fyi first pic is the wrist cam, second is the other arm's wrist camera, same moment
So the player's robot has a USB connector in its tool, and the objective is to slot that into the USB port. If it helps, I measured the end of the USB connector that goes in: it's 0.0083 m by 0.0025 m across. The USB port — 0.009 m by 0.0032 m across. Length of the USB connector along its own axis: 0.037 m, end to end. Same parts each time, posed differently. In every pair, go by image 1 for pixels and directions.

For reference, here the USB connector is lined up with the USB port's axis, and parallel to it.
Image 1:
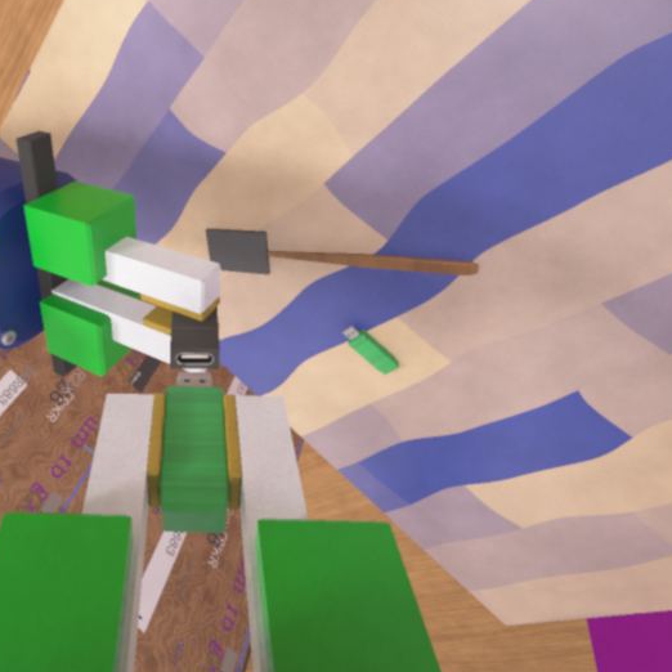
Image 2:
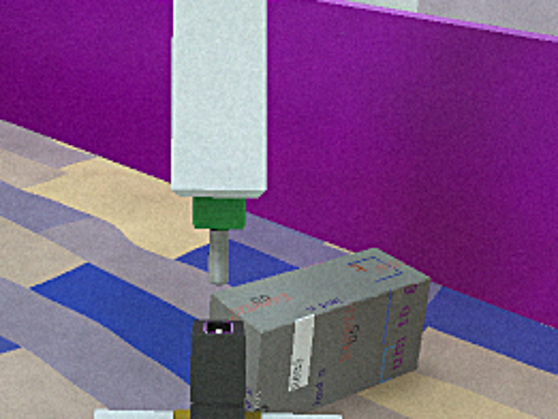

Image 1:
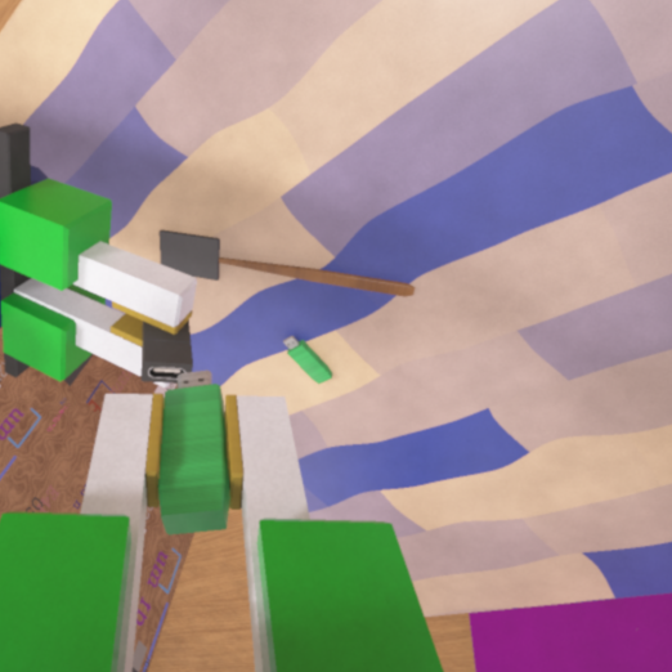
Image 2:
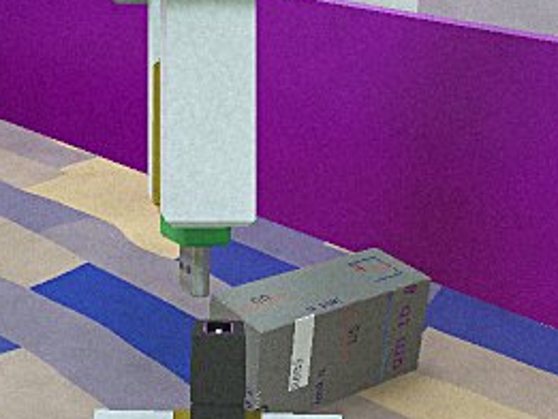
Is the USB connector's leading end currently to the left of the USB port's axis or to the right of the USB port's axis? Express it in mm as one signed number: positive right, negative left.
6.8
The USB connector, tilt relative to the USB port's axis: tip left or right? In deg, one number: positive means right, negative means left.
4
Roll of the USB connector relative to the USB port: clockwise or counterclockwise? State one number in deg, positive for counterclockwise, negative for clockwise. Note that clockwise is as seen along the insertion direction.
19
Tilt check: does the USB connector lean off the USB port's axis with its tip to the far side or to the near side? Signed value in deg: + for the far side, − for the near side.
1
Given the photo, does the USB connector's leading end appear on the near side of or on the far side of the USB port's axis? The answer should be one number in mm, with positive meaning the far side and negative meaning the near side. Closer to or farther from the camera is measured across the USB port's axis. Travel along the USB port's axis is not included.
-2.2
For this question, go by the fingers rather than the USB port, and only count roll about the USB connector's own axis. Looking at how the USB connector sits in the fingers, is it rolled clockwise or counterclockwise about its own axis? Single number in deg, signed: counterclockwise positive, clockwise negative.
11
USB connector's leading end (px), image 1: [194, 375]
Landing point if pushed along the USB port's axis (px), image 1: [193, 364]

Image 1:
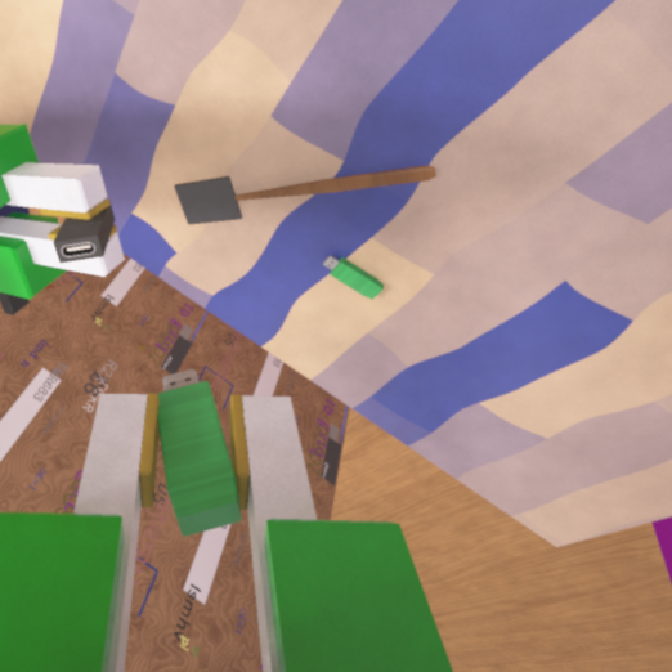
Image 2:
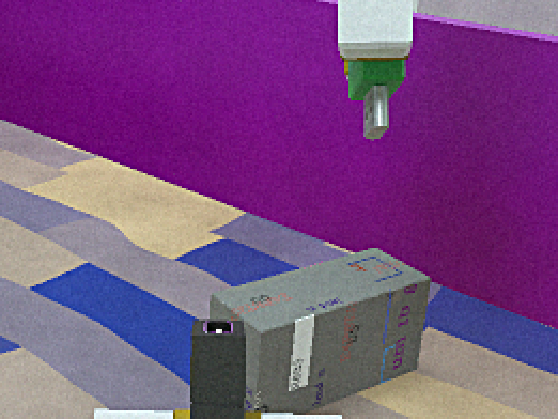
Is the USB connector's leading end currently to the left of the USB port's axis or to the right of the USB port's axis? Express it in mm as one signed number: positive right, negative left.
31.7
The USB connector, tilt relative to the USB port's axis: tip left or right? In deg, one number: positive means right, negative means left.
-9
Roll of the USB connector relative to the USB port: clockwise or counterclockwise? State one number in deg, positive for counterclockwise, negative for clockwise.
1
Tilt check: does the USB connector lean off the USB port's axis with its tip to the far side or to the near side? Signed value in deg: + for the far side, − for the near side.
3
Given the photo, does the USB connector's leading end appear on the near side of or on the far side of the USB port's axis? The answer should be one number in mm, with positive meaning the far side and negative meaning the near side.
13.2
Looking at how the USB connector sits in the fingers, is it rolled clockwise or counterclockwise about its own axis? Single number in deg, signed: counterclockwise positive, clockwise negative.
11
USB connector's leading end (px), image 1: [179, 375]
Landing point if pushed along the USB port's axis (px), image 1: [182, 311]

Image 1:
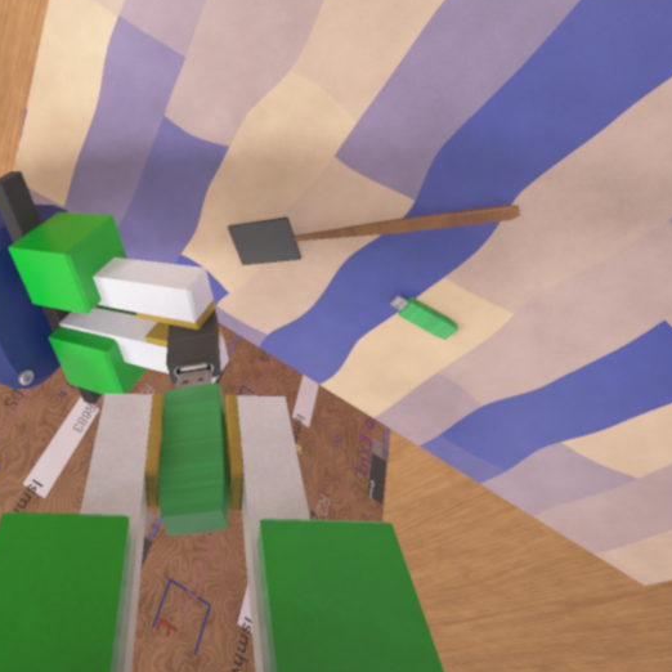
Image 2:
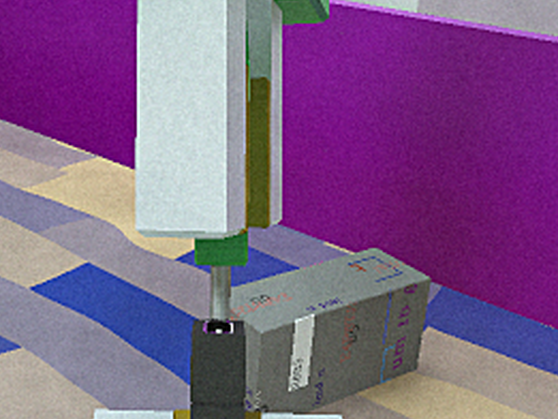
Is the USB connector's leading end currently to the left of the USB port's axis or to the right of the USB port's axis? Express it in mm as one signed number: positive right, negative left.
0.2
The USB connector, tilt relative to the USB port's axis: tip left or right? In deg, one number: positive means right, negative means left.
0
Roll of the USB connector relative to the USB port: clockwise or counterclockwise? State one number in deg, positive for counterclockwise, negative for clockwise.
0
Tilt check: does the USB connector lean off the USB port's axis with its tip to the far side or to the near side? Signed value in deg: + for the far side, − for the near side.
0
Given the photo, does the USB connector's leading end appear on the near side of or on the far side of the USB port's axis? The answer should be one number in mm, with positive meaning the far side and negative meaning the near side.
0.2
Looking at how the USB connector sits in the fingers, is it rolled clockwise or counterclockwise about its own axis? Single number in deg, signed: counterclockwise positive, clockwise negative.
13
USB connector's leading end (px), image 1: [194, 374]
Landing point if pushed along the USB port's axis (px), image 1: [194, 370]

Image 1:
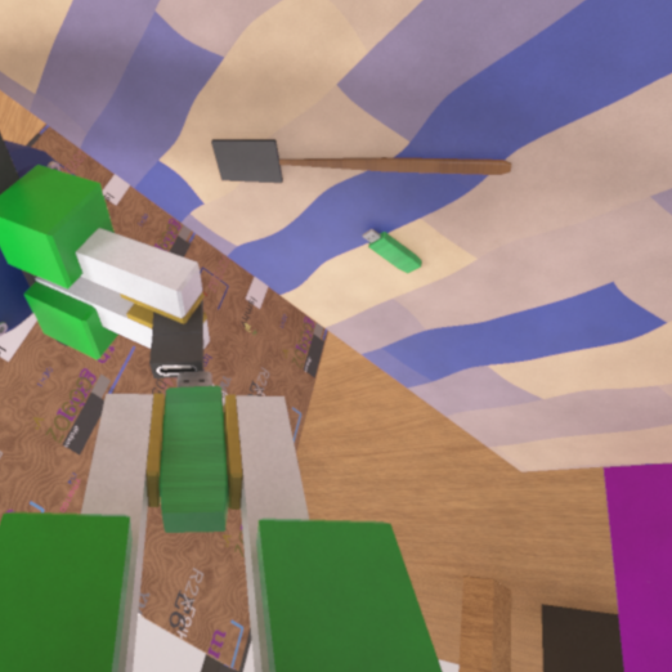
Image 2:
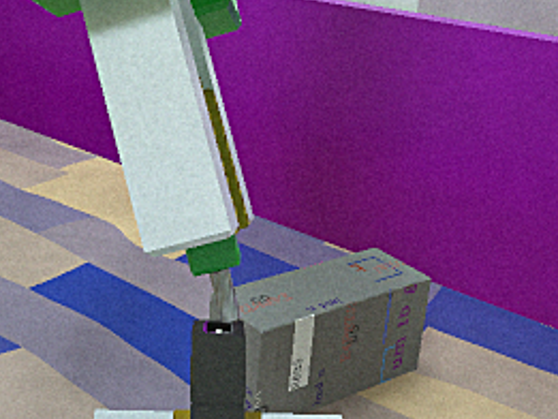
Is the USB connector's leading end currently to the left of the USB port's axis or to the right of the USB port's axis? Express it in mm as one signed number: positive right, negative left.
4.2
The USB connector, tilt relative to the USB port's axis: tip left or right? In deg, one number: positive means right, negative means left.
0
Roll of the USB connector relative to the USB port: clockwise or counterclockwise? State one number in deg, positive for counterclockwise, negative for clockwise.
-2
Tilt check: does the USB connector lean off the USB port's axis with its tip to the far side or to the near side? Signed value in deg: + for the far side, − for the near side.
16
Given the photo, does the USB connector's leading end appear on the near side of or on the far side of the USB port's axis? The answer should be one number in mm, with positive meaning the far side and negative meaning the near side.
1.3
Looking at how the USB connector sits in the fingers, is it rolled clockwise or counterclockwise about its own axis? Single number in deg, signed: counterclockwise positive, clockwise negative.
5
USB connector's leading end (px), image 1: [194, 375]
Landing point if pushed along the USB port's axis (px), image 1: [194, 373]

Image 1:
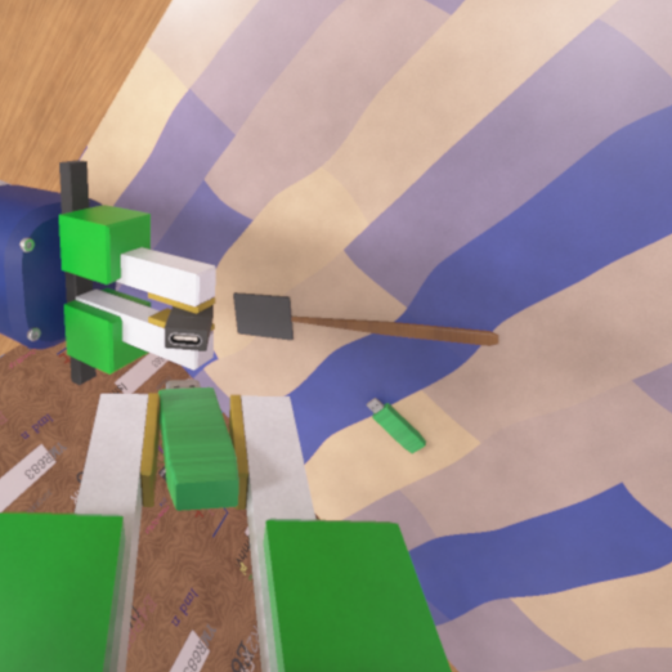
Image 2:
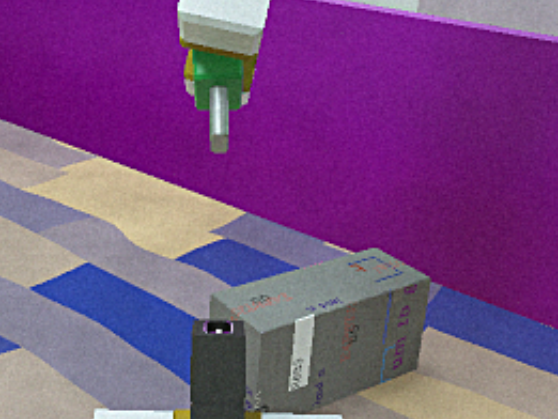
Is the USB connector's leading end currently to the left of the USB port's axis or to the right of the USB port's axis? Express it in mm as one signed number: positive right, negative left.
2.5
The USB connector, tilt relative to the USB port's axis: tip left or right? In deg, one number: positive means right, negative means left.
-14
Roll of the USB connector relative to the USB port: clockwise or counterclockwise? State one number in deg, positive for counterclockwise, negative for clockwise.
0
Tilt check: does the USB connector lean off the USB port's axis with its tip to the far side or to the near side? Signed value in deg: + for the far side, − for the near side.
5
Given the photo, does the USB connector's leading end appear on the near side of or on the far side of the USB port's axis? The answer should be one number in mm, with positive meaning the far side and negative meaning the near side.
-0.6
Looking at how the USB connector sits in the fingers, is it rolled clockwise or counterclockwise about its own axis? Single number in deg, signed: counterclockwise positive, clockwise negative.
-1
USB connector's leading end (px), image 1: [182, 384]
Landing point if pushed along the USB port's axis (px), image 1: [194, 340]
